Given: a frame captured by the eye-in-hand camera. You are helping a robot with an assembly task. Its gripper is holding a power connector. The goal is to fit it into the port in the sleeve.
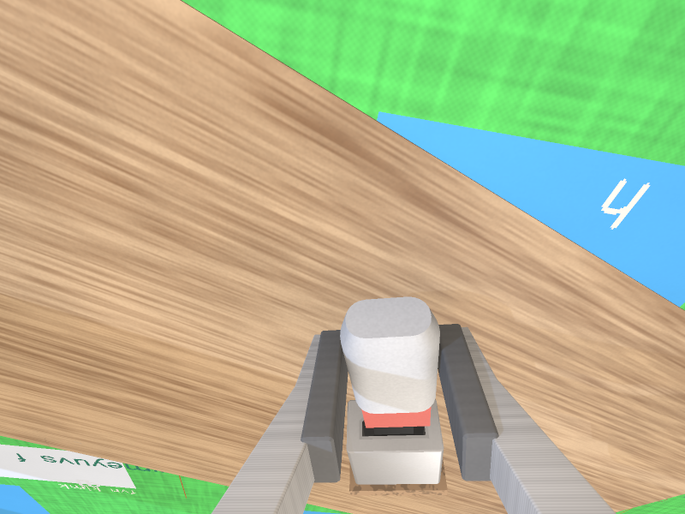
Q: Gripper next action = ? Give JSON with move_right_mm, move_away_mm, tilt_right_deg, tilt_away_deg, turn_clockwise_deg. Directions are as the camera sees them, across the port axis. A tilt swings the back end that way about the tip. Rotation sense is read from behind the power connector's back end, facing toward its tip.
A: {"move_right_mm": -1.5, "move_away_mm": 0.1, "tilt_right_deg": 1, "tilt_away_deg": 4, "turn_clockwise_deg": 0}
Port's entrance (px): (392, 423)
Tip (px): (396, 415)
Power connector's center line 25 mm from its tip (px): (393, 379)
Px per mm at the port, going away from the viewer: 2.9
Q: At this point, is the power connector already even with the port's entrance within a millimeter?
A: No
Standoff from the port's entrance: 0.0061 m
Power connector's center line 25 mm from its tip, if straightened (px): (394, 374)
